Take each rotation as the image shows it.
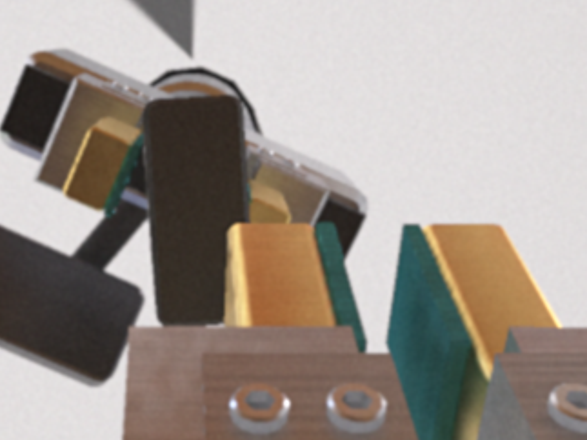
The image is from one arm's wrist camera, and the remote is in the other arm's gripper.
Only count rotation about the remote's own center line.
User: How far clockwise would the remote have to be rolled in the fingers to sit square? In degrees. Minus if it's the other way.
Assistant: 27
